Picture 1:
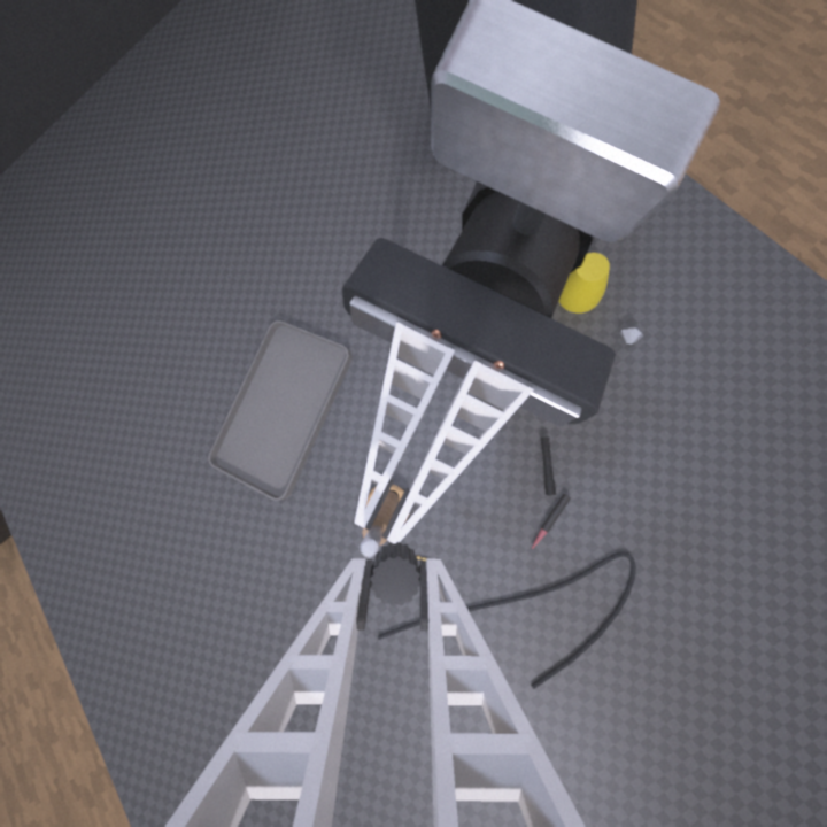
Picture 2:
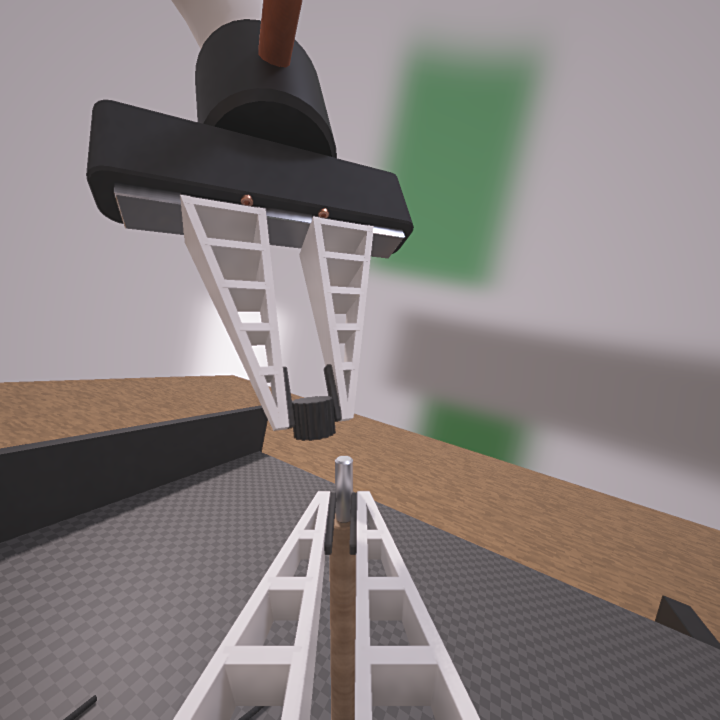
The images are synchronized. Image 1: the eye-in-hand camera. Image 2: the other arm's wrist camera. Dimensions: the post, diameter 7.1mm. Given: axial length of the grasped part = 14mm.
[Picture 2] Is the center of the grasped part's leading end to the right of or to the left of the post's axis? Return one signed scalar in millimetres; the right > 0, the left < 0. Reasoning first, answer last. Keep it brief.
Leading end at (315, 434), post at (343, 458)
Gap along the axis ≈ 10.8 mm
Pushed straight on, it lands at (315, 461)
Its miss has a component of 28.6 px to the left
Scale that way ≈ 2.58 px/mm
Offset = 28.6 / 2.58 = 11.1 mm
So: -11.1

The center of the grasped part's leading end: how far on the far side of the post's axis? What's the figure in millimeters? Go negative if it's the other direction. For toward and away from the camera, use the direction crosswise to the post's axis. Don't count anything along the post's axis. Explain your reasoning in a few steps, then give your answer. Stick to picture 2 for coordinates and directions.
Picture 2: leading end at (315, 434), post at (343, 458)
Picture 1: leading end at (395, 563), post at (368, 548)
Let g be the gap along the axis, d the offset away from picture 2's camera, and s the offset to the right in picture 2
s ≈ -11.1 mm
In picture 2 it looks 9.0 mm out along the axis: 0.92 g + 0.39 d + 0.02 s = 9.0
In picture 1 it looks 0.8 mm out along the axis: 0.29 g + 0.95 d + 0.04 s = 0.8
Solving: g = 10.9 mm, d = -2.0 mm
So: -2.0

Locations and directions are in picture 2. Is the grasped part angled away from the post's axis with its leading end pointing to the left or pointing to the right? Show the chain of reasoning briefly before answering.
Leading end at (315, 434)
10 mm back along its center line: (312, 408)
If it were straight, that would be at (314, 409)
The difference has a component of 1.9 px to the left
At about 2.66 px/mm, that's 1.9 / 2.66 = 0.7 mm
Its tail end leans asin(0.7 / 10) = 4° that way, so its leading end points to the right
So: right

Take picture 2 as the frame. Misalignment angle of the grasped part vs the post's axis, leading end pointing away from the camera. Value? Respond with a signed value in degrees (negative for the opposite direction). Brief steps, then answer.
If it were straight, the grasped part would be seen about 71° from end-on
It's seen about 75° from end-on
Its tail end leans 75 - 71 = 4° further from the camera, so its leading end points nearer to the camera
So: -4
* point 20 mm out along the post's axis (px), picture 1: (361, 566)
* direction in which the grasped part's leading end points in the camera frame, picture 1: [-0.04, -0.01, 1.00]
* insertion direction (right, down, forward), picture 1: [0.00, 0.08, 1.00]
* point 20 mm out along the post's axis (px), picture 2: (343, 409)
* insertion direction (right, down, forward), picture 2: [0.00, 0.99, 0.10]
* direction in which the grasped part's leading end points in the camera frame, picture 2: [0.08, 1.00, 0.04]
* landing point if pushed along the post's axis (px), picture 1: (397, 554)
